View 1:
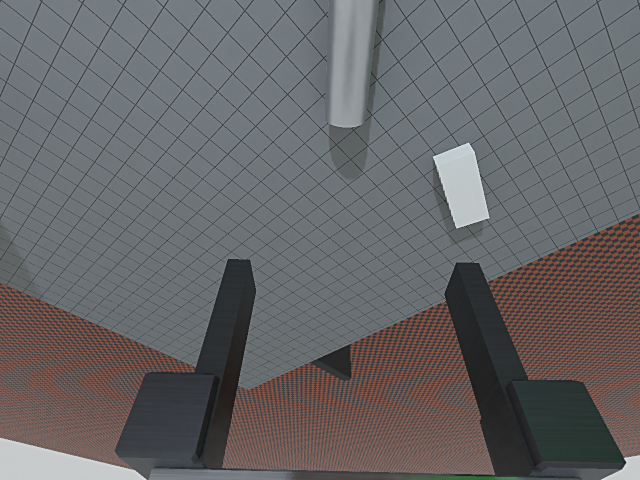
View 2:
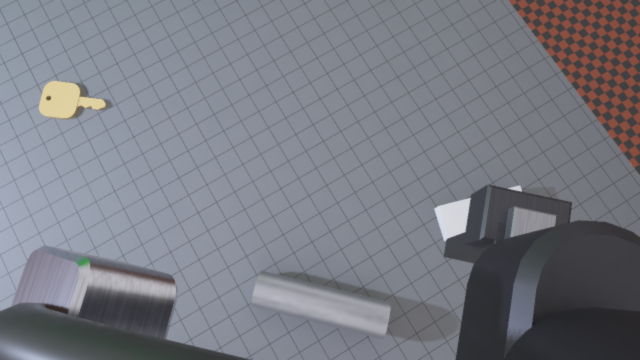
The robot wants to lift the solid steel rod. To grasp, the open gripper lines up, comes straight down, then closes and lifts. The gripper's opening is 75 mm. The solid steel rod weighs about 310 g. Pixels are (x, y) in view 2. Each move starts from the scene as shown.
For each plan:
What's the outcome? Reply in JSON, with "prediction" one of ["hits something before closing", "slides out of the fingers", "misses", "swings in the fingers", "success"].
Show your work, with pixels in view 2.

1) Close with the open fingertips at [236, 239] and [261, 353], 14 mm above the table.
Way in: clear.
The fingers overlap it by 11 mm from their tips.
They meet a corner or a slope.
That's too steep for friction to hold.
Answer: {"prediction": "slides out of the fingers"}

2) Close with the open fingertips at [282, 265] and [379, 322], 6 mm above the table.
Way in: a finger hits the solid steel rod at [388, 322].
Answer: {"prediction": "hits something before closing"}
